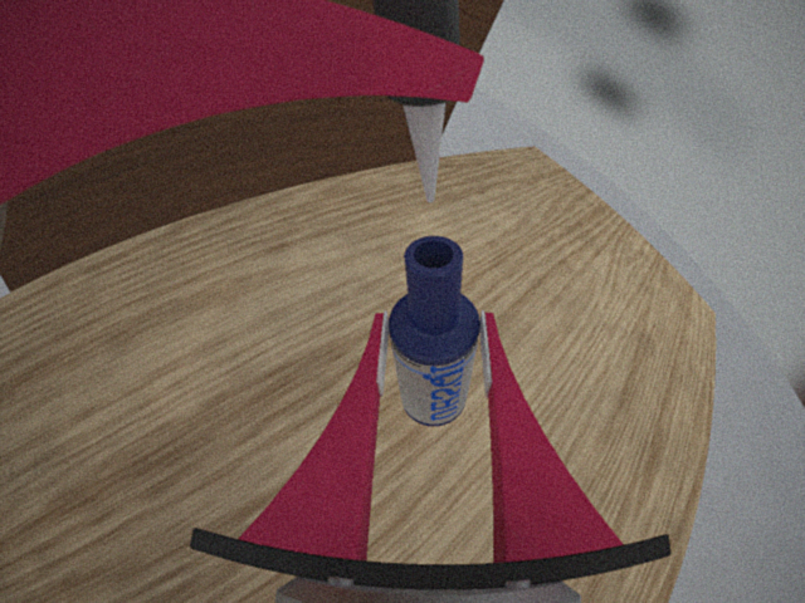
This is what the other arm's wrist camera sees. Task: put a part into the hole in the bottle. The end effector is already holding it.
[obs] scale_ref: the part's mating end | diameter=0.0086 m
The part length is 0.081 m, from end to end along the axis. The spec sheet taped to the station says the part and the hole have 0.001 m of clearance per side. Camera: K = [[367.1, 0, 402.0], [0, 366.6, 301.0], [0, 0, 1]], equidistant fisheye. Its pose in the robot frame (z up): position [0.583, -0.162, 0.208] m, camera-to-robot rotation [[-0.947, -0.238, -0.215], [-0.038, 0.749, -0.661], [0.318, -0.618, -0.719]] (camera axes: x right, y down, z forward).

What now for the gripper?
It's lined up and straight, so push it straight in.

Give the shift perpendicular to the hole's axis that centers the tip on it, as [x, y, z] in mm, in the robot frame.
[-0.5, -0.5, 0.2]

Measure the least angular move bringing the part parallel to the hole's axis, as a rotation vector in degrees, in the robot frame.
[2, -1, -1]

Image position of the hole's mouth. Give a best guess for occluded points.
(433,254)

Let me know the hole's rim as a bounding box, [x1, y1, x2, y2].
[413, 240, 453, 268]

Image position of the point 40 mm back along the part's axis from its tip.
(417,24)

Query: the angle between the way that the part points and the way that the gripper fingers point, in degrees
66.5 deg

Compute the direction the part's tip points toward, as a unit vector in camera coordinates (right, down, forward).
[0.10, 0.60, 0.79]

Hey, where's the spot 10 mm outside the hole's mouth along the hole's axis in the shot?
(433,224)

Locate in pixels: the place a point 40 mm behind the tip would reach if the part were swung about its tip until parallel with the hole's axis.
(423,23)

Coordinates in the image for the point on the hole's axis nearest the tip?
(432,198)

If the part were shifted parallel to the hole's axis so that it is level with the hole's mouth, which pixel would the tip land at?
(431,255)
